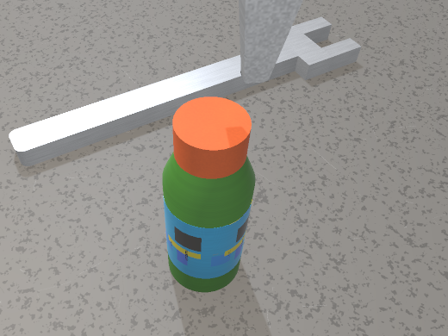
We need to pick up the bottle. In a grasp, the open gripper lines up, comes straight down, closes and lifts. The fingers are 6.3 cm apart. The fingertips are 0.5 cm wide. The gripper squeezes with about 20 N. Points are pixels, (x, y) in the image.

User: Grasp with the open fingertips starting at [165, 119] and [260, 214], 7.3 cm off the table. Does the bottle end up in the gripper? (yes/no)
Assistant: yes
